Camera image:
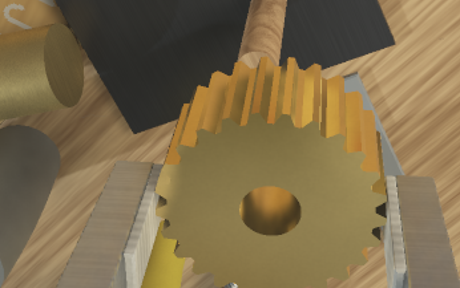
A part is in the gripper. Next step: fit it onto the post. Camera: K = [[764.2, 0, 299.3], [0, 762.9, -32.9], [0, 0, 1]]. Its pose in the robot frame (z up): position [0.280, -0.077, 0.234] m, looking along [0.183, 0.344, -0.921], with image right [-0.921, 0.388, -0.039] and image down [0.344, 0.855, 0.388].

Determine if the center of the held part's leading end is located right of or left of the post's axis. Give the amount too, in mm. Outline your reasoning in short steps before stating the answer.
Leading end at (277, 146), post at (256, 70)
Gap along the axis ≈ 34.3 mm
Pushed straight on, it lands at (285, 71)
Its miss has a component of 28.7 px right
Scale that way ≈ 3.63 px/mm
Offset = 28.7 / 3.63 = 7.9 mm
So: right, 7.9 mm
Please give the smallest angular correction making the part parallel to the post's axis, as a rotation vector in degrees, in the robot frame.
[0, 0, 0]
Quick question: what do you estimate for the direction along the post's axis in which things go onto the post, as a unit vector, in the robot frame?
[0.00, 0.00, -1.00]
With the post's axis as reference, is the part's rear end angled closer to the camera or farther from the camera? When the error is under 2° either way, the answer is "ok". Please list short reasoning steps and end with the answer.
Leading end at (277, 146)
20 mm back along its center line: (271, 204)
If it were straight, that would be at (271, 204)
The difference has a component of 0.0 px farther from the camera
At about 3.8 px/mm, that's 0.0 / 3.8 = 0.0 mm
Its rear end leans asin(0.0 / 20) = 0° that way
So: ok
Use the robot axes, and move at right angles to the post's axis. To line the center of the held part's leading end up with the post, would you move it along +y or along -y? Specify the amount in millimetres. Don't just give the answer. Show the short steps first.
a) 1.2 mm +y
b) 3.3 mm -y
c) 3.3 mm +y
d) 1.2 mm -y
Move right ≈ -7.9 mm, along [-0.86, 0.51, 0.00]
Move farther from the camera ≈ 0.8 mm, along [0.51, 0.86, 0.00]
y: -7.9 × 0.51 + 0.8 × 0.86 = -3.3 mm
So: b
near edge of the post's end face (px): (259, 51)
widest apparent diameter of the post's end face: 42 px
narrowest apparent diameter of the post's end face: 36 px
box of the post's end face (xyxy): [235, 51, 277, 88]
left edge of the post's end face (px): (236, 67)
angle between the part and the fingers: 0°
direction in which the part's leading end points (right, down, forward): [0.04, -0.39, 0.92]
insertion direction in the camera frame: [0.04, -0.39, 0.92]
